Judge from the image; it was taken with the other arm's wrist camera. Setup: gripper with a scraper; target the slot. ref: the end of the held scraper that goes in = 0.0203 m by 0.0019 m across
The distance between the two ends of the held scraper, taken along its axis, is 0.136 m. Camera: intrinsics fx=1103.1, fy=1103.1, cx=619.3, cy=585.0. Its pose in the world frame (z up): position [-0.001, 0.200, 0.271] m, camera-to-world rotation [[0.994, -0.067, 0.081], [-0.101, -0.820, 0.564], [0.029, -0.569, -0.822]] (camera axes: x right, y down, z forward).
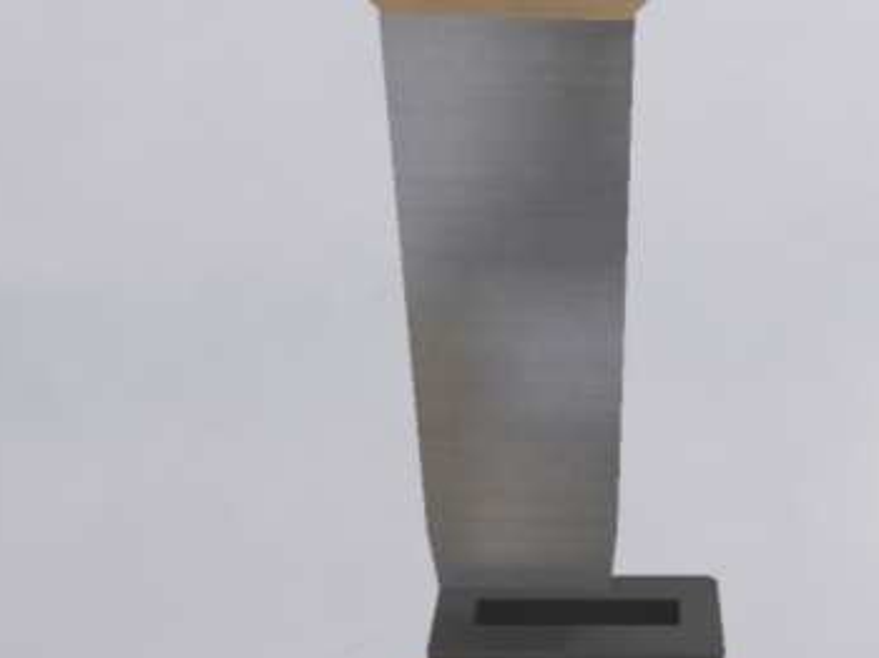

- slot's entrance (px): (577, 612)
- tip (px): (524, 585)
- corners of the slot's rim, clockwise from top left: (476, 599), (679, 599), (681, 625), (472, 625)
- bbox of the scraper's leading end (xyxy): [438, 582, 609, 589]
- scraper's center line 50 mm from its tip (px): (510, 112)
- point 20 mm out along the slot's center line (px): (572, 460)
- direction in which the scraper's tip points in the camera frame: [-0.03, 0.80, 0.61]
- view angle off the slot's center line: 49 deg
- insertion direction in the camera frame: [0.00, 0.77, 0.63]
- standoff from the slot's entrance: 2.4 mm
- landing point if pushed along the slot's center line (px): (525, 602)
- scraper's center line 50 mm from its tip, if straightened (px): (491, 118)
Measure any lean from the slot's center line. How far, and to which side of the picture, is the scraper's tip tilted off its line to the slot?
2° to the left
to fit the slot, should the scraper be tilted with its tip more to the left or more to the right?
right
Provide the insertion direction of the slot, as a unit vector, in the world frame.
[0.00, -0.28, -0.96]
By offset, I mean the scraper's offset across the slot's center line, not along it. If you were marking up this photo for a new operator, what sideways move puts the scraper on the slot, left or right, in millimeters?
Right, 5.7 mm
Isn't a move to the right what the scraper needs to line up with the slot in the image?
Yes
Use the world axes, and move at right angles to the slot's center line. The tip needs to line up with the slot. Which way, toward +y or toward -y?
-y
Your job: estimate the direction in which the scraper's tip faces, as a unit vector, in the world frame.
[-0.03, -0.31, -0.95]
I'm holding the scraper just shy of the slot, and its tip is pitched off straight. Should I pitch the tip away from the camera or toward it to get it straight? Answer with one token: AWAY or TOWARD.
AWAY
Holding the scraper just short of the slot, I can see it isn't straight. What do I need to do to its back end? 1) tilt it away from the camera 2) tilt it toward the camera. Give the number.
2
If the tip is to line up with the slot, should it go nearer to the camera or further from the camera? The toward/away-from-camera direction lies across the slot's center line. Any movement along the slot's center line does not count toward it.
nearer
